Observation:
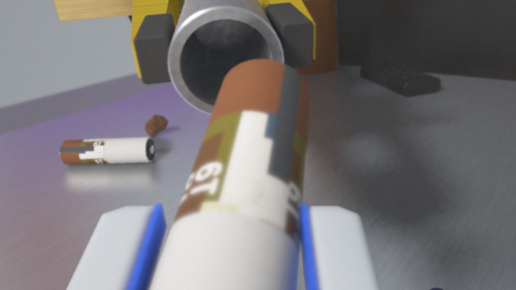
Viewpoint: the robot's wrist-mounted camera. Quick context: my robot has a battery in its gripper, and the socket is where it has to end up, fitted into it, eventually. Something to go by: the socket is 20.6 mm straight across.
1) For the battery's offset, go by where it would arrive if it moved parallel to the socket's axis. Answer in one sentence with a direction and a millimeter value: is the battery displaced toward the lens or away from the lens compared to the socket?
It is displaced 4 mm away from the lens.

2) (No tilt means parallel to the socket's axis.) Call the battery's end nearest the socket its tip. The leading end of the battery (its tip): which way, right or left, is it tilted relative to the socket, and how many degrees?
Right, 16.6°

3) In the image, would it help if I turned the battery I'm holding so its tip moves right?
No

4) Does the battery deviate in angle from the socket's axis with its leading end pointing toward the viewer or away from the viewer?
toward

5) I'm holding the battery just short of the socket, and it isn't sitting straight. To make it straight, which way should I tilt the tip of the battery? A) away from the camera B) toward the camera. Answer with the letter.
A
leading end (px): (266, 95)
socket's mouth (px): (227, 66)
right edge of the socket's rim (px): (272, 57)
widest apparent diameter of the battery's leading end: 89 px
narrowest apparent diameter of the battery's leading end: 69 px
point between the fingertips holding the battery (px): (232, 214)
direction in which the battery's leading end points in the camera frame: [0.14, -0.69, 0.71]
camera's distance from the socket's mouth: 8.5 cm
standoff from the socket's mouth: 0.010 m
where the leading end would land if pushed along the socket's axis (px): (260, 77)
